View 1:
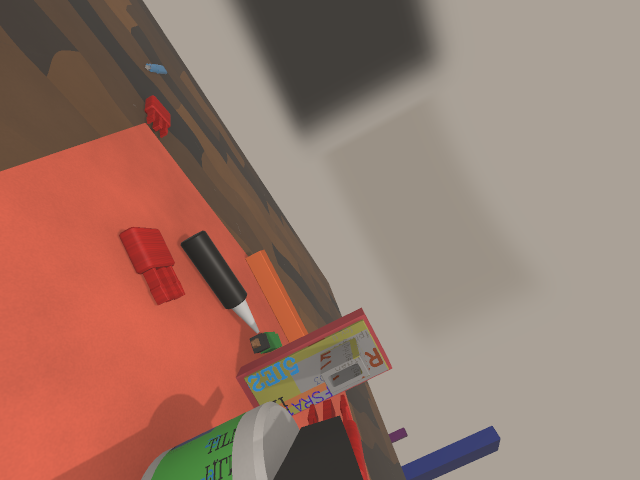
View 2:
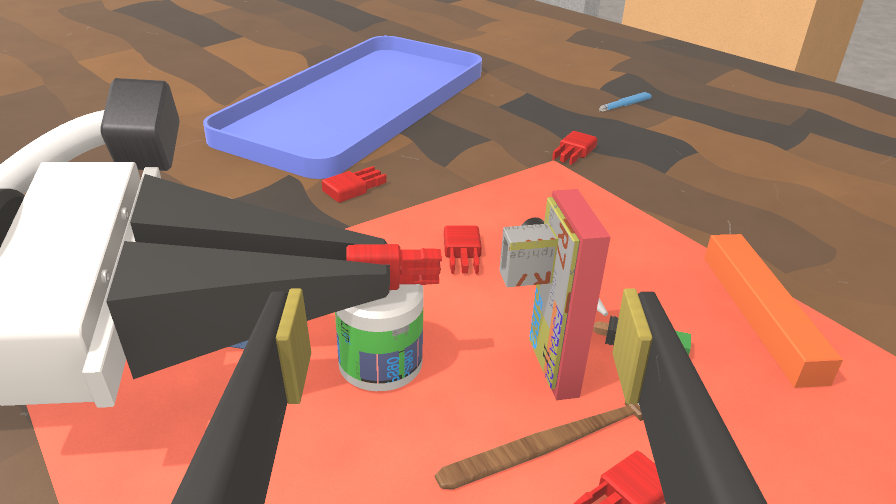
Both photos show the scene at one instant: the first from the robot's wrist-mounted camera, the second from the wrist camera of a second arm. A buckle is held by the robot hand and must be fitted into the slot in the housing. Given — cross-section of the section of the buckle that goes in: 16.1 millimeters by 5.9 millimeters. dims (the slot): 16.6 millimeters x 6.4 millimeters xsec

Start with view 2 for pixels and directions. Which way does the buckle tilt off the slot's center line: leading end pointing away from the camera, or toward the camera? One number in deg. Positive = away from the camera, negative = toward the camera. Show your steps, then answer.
If it were straight, the buckle would be seen about 80° from end-on
It's seen about 83° from end-on
Its rear end leans 83 - 80 = 3° away from the camera, so its leading end points toward the camera
So: -3

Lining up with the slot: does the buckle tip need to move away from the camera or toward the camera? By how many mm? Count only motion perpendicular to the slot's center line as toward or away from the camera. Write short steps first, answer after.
View 2: leading end at [440, 266], slot at [504, 257]
View 1: leading end at [329, 406], slot at [345, 375]
Let g be the gap along the axis, d the offset away from view 2's camera, and s the offset downward in view 2
s ≈ 1.5 mm
In view 2 it looks 26.5 mm out along the axis: 0.97 g + 0.25 d = 26.5
In view 1 it looks -8.1 mm across the axis (right is positive): -0.82 d - 0.57 s = -8.1
Solving: g = 25.0 mm, d = 8.8 mm
So: 8.8 mm toward

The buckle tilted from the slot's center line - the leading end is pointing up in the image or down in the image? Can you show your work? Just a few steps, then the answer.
Leading end at [440, 266]
20 mm back along its center line: [391, 267]
If it were straight, that would be at [391, 270]
The difference has a component of 3.1 px up in the image
At about 2.47 px/mm, that's 3.1 / 2.47 = 1.3 mm
Its rear end leans asin(1.3 / 20) = 4° that way, so its leading end points down in the image
So: down

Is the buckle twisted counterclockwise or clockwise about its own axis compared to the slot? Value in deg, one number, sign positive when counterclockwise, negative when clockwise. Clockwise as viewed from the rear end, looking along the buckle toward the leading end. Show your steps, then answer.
Across its leading end, its midline runs from [438, 278] to [441, 253]
Matched to the slot, that would run from [439, 280] to [441, 251]
So it's rolled about 9° clockwise
So: -9

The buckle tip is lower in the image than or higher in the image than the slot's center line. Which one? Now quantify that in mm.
1.5 mm lower
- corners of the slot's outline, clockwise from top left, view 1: [327, 376], [357, 362], [363, 373], [333, 387]
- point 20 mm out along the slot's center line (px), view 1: [349, 403]
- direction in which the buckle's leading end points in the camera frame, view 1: [0.01, -0.05, 1.00]
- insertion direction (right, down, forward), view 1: [0.01, -0.12, 0.99]
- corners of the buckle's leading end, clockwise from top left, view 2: [440, 248], [442, 258], [439, 284], [437, 273]
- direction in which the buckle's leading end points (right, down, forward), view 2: [0.99, -0.02, 0.14]
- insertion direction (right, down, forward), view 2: [0.98, -0.08, 0.18]
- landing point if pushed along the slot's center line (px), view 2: [499, 261]
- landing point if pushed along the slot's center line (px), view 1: [328, 370]
